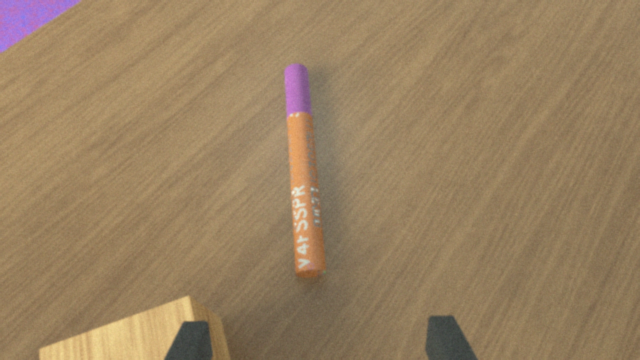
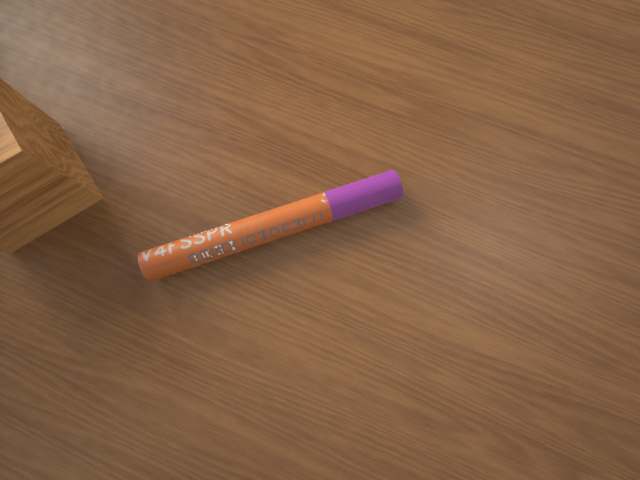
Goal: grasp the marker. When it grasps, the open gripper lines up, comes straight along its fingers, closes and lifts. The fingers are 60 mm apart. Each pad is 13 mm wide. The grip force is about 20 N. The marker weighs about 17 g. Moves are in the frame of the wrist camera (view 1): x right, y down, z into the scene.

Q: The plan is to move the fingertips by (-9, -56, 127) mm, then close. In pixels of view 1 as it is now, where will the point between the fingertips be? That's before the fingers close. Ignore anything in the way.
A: (304, 158)

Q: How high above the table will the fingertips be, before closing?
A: 13 mm

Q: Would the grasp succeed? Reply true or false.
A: true
